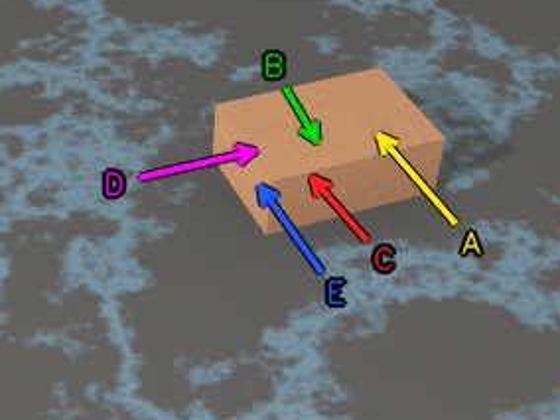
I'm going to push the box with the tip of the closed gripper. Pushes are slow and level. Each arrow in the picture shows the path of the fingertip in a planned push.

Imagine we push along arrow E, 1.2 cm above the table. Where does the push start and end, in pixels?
From (320, 271) to (260, 187)

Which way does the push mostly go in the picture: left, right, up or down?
up

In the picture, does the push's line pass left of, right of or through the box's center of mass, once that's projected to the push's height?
Left of it

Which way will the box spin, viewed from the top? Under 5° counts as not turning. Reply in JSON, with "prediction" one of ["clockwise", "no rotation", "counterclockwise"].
{"prediction": "clockwise"}
